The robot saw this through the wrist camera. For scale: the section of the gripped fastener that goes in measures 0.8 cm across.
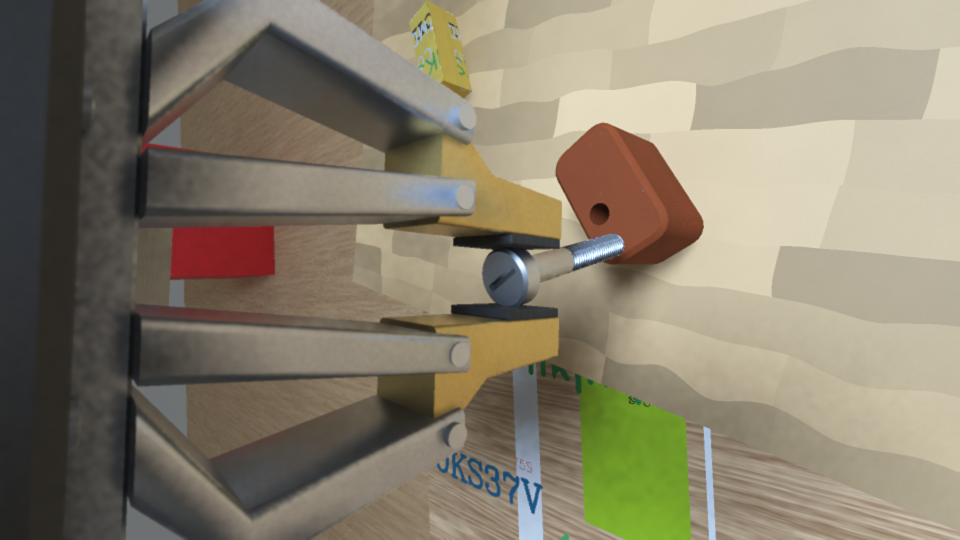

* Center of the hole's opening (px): (599,214)
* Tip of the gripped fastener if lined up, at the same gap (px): (577,210)
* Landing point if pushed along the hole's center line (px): (634,246)
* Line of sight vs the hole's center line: 31°
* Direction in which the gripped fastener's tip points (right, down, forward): [0.71, -0.19, 0.68]
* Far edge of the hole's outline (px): (589,213)
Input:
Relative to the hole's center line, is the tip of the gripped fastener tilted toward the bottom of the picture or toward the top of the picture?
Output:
Up
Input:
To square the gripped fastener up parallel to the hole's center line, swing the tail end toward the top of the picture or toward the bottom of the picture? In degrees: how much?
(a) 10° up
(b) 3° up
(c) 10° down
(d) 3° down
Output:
a
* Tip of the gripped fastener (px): (613,245)
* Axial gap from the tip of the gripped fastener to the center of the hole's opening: 15 mm
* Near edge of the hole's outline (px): (609,214)
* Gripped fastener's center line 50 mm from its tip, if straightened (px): (513,239)
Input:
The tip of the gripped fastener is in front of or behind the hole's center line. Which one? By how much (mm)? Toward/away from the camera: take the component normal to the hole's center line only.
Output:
In front, 16 mm
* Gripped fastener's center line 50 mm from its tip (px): (515,275)
